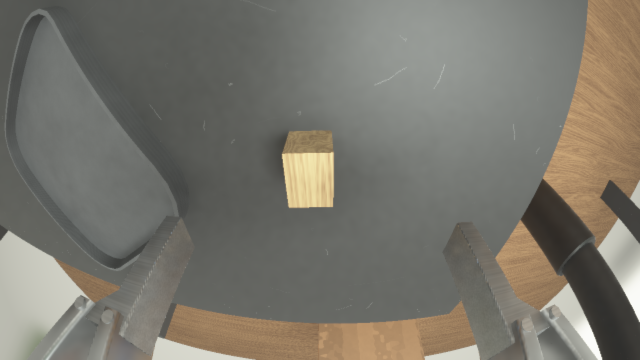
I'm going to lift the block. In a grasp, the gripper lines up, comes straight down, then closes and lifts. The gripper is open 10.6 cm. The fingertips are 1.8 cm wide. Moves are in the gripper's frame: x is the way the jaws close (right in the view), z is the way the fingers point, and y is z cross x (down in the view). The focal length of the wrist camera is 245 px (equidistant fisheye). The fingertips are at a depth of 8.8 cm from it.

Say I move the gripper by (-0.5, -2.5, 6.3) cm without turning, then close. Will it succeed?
No.

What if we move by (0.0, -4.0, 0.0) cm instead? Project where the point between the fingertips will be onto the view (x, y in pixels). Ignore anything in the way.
(320, 141)

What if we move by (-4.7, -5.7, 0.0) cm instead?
(159, 90)

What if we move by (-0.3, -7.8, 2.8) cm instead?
(314, 8)
